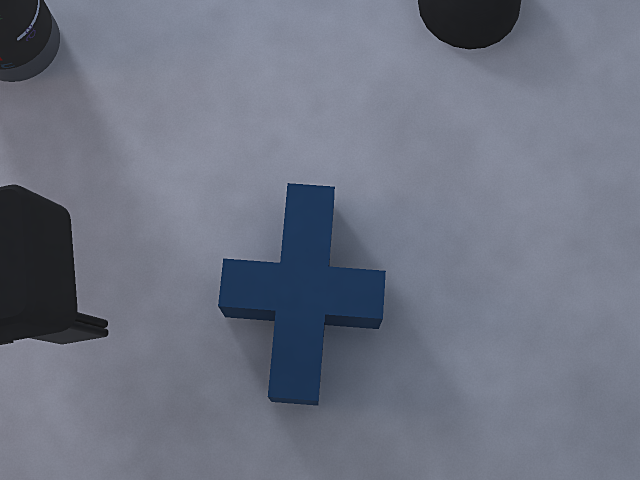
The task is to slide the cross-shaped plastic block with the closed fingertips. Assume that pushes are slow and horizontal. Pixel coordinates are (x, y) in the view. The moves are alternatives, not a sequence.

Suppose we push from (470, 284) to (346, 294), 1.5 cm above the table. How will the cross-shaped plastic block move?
It slides along with almost no turn.

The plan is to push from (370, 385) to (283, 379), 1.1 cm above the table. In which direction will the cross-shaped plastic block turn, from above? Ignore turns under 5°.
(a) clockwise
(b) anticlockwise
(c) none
a

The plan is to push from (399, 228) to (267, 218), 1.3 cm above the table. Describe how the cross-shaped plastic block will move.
It slides, and turns counterclockwise by about 45° (seen from above).

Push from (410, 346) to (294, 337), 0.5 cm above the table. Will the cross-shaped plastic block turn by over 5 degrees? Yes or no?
Yes

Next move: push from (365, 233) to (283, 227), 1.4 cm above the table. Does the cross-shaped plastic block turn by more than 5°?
Yes

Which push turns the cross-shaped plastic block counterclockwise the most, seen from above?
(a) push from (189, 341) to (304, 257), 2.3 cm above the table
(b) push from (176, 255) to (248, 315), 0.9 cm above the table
(b)

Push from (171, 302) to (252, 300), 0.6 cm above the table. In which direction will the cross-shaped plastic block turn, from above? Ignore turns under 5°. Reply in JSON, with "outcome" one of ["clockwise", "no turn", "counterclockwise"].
{"outcome": "no turn"}

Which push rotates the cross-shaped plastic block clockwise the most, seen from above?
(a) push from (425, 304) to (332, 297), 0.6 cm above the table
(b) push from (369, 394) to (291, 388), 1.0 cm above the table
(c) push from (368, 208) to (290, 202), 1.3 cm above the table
(b)
